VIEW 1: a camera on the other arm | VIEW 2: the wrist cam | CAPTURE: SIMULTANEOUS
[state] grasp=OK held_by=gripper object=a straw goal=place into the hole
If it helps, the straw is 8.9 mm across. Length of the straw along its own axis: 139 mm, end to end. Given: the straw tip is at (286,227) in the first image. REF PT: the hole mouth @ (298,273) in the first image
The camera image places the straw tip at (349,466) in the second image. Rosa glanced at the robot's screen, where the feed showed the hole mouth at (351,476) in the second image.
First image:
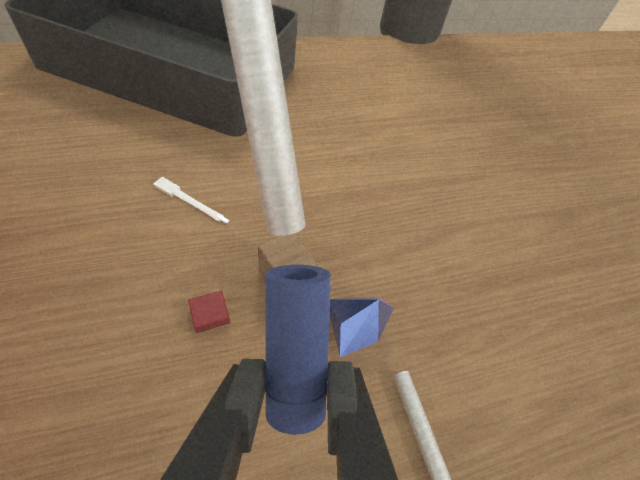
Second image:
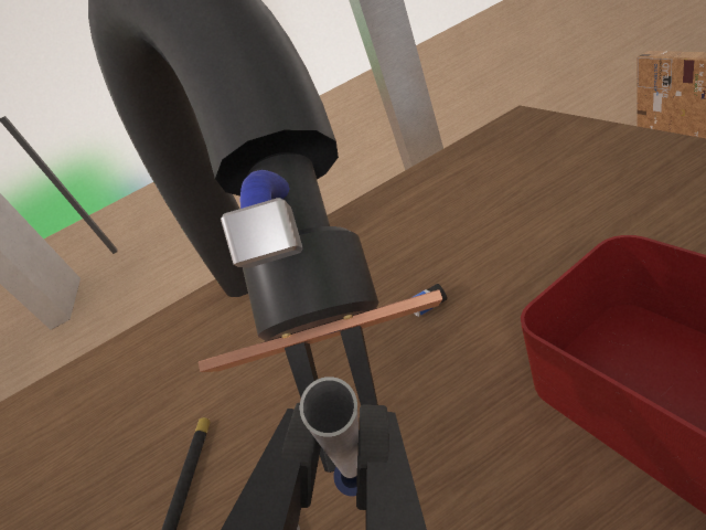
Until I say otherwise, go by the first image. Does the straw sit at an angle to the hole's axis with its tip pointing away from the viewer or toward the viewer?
Away
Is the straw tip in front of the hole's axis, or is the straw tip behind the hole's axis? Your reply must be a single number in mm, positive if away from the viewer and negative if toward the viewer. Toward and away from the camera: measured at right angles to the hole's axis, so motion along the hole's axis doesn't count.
-6
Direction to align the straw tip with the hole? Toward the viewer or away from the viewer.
Away
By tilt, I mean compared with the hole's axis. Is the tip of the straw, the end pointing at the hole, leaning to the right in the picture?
Yes
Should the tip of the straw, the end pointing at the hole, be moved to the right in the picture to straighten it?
No
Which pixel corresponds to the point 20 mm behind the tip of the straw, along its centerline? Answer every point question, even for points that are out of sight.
(271,140)
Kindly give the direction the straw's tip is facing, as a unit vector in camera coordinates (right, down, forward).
[0.12, 0.90, 0.43]
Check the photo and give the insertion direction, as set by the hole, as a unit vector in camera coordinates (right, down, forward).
[-0.03, 0.98, 0.21]
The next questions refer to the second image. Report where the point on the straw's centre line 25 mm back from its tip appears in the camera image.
(348,462)
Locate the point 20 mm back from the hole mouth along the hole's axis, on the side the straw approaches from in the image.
(346,488)
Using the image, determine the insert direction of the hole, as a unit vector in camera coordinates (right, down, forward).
[0.09, 0.23, 0.97]
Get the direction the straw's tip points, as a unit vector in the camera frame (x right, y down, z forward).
[0.01, 0.48, 0.88]
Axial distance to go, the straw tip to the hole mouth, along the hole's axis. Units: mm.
13 mm
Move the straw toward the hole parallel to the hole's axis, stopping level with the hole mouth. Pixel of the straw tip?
(353,460)
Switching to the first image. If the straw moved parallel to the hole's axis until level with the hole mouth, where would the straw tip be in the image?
(285,281)
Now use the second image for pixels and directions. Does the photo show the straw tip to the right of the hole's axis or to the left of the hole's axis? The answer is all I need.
Right
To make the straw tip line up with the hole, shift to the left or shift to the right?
Left
